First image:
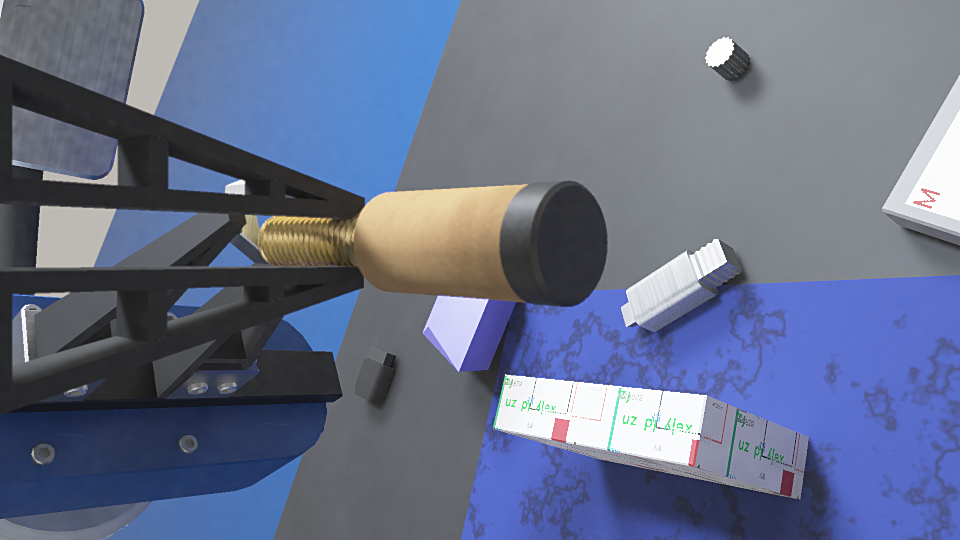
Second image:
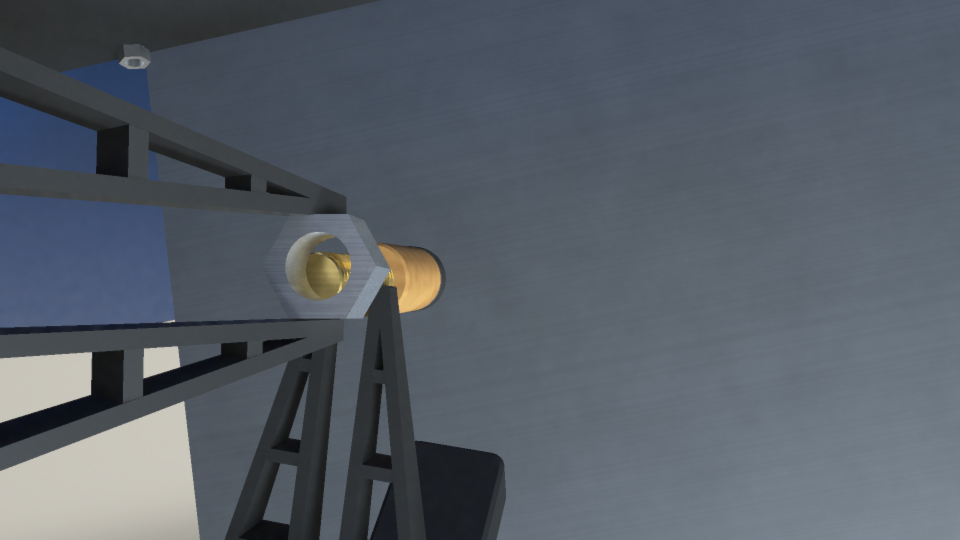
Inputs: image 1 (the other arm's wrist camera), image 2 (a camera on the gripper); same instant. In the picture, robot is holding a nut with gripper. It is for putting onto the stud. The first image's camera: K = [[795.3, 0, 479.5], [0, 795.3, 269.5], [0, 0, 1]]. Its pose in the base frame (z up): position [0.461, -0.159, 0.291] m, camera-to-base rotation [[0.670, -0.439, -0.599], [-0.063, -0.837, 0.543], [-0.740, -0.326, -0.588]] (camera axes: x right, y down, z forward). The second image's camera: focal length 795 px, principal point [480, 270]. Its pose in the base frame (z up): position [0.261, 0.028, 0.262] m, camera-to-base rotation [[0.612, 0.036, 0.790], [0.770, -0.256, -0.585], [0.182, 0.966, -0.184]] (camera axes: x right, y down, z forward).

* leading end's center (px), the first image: [282, 216]
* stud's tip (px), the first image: [280, 241]
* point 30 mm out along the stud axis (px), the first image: [201, 240]
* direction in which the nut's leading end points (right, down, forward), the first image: [0.69, 0.04, -0.73]
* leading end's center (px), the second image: [336, 269]
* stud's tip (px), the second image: [314, 280]
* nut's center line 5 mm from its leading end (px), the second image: [325, 267]
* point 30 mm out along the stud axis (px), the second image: [228, 282]
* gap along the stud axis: 3.1 mm
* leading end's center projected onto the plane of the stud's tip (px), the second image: [343, 269]
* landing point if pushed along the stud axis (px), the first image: [291, 215]
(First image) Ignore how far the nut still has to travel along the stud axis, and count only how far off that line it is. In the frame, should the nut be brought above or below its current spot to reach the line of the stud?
Below
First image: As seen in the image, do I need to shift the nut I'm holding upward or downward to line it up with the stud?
downward
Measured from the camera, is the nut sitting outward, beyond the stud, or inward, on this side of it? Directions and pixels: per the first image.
Outward
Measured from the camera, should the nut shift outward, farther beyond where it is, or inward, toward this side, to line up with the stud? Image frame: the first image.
Inward
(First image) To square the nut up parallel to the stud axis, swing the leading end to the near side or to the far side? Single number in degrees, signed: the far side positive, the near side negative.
3
